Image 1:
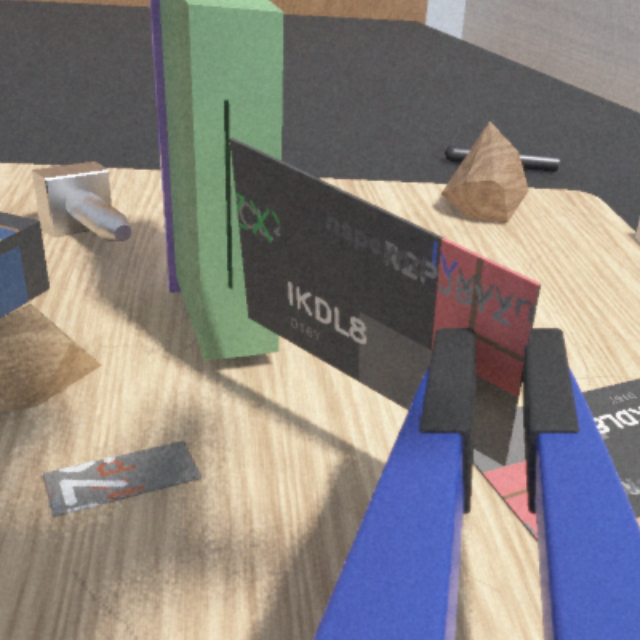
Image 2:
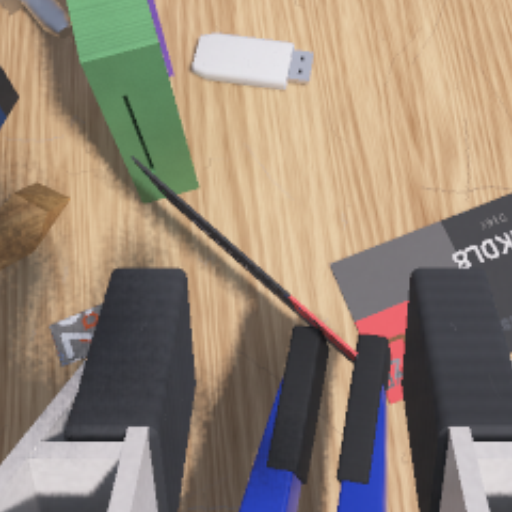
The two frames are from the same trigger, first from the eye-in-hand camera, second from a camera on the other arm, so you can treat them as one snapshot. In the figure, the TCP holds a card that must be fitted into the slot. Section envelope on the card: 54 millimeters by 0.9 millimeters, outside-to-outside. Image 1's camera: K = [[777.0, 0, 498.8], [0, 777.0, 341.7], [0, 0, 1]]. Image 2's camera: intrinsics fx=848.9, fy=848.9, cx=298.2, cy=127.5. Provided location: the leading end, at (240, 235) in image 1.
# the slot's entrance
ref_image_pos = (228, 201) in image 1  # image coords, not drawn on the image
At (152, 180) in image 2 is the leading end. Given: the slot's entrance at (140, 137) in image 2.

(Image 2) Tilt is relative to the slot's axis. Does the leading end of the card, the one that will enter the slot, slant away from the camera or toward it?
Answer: toward
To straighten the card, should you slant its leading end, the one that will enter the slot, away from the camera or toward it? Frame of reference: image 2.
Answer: away
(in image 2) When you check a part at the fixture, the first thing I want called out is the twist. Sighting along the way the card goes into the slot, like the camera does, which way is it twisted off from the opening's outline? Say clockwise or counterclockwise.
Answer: counterclockwise
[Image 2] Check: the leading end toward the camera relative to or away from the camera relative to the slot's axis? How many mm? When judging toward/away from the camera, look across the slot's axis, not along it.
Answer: away, 3.4 mm
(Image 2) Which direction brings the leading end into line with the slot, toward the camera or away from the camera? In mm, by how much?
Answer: toward, 3.4 mm
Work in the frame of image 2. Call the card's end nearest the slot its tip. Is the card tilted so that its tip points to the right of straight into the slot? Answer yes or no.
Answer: no
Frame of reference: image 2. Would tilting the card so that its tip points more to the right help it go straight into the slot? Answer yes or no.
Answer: yes
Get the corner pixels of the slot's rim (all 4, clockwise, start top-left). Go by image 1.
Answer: (223, 103), (229, 103), (232, 287), (228, 288)
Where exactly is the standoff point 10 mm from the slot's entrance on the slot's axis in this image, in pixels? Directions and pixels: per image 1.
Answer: (236, 215)
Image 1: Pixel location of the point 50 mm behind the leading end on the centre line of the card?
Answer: (392, 315)
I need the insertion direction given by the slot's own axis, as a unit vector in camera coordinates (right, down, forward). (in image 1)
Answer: [-0.45, -0.51, 0.73]
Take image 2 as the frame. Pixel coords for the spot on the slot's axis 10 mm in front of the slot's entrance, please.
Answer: (147, 164)
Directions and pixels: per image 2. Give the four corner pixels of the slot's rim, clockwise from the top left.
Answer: (122, 97), (127, 96), (155, 171), (151, 172)
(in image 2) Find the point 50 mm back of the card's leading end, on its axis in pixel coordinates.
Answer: (267, 282)
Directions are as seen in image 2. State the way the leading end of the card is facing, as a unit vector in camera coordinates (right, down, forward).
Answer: [-0.75, -0.61, 0.26]
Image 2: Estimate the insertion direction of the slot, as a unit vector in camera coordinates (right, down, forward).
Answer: [-0.29, -0.84, 0.45]
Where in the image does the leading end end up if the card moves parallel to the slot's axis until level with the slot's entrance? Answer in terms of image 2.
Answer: (142, 142)
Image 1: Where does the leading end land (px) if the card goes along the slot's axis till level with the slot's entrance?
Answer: (229, 213)
